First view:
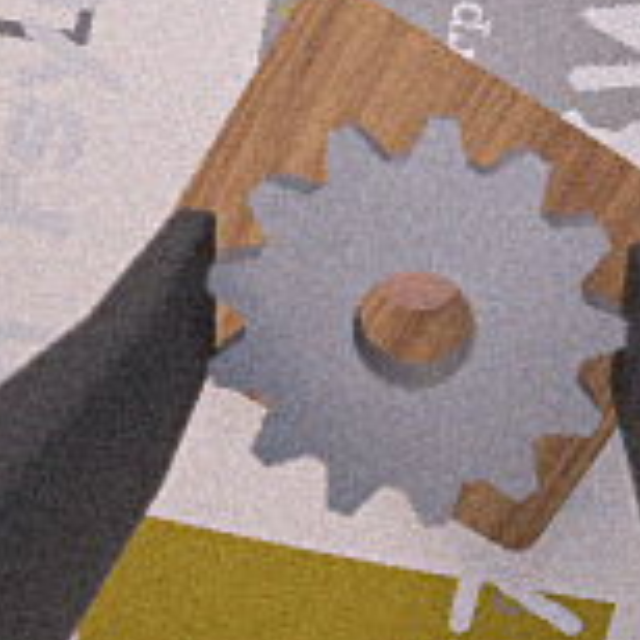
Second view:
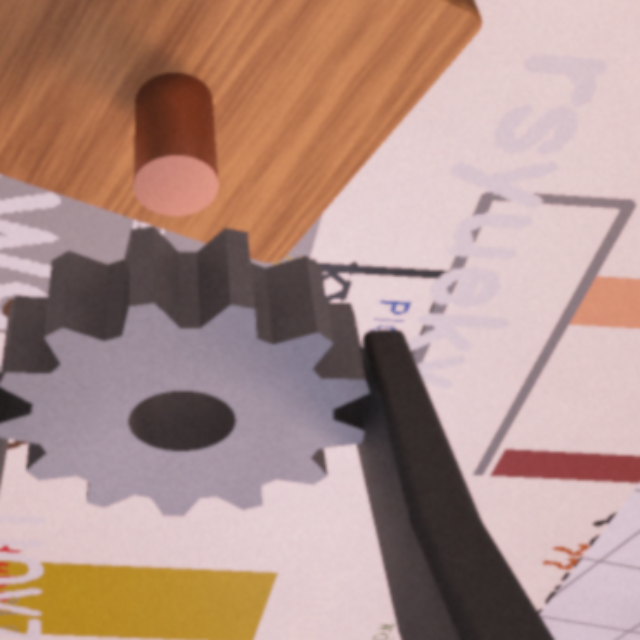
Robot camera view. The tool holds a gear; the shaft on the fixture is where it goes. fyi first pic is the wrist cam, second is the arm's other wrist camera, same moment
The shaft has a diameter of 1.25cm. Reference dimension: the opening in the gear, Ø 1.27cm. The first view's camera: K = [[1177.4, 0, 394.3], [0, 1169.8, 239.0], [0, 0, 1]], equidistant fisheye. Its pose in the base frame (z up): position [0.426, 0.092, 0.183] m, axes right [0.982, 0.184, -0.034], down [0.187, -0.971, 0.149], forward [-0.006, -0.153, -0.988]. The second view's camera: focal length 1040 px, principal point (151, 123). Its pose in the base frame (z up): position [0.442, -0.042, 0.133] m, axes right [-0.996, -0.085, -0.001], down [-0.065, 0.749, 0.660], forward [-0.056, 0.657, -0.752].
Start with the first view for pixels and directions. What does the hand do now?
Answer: It's lined up and straight, so guide it straight on.
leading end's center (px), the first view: (415, 308)
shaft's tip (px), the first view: (419, 265)
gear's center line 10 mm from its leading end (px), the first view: (414, 328)
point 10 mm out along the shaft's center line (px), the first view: (418, 279)
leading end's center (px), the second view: (180, 345)
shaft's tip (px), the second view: (175, 186)
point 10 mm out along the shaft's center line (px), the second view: (177, 237)
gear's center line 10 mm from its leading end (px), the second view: (181, 414)
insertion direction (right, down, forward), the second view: [0.00, -0.66, 0.75]
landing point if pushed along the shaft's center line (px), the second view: (176, 186)
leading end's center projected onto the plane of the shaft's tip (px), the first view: (419, 265)
